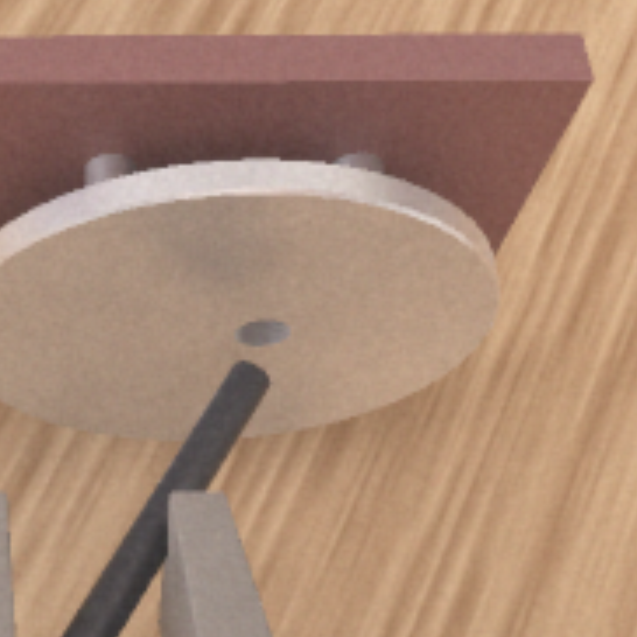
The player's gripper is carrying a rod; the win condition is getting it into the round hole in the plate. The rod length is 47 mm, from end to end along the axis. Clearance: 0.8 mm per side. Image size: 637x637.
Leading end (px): (250, 377)
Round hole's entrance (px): (262, 333)
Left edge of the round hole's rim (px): (233, 336)
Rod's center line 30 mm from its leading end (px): (113, 598)
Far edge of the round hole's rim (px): (263, 345)
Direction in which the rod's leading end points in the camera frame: [0.53, -0.59, 0.61]
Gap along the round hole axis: 6.1 mm
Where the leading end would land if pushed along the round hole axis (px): (244, 323)
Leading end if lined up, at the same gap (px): (268, 386)
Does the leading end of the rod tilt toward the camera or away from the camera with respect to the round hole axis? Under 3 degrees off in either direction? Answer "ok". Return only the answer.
Away
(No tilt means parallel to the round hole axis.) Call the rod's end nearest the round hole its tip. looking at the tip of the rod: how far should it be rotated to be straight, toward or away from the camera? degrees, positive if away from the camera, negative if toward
-20.8°
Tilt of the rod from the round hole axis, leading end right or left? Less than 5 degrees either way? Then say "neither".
Right
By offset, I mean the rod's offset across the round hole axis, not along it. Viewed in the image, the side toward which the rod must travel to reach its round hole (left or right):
Right
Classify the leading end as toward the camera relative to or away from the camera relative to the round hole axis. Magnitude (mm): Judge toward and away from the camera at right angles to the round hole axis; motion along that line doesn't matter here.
Toward, 2.7 mm
